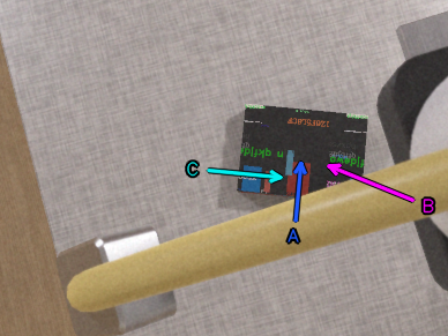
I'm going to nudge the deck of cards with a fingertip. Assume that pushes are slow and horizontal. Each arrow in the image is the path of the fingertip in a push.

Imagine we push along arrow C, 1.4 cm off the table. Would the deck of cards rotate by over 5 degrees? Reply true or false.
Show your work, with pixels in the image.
The push goes from (208, 170) to (280, 177).
In the image, it goes mostly right.
The center of mass is at (302, 154).
The push's line passes below the center of mass.
Pushing right, below the center of mass, turns it counterclockwise.
Answer: true
